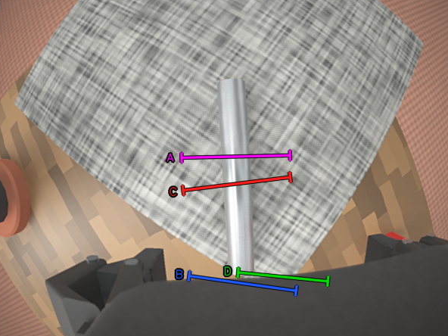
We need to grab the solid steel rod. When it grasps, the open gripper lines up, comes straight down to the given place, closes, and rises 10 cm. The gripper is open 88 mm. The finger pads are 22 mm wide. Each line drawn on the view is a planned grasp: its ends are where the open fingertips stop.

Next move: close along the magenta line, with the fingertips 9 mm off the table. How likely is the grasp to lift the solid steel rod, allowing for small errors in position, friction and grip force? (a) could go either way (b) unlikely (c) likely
c
